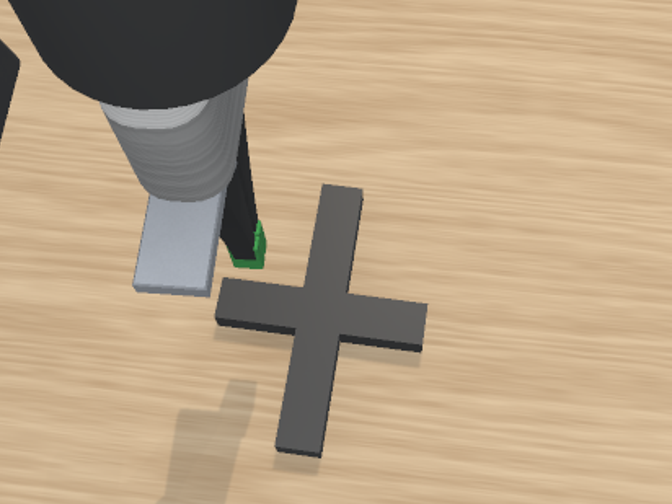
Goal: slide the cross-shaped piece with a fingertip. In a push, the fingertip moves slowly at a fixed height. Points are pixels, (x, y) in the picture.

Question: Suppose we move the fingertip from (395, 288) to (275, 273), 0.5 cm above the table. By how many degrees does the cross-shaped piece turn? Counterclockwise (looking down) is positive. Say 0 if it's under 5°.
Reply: 32
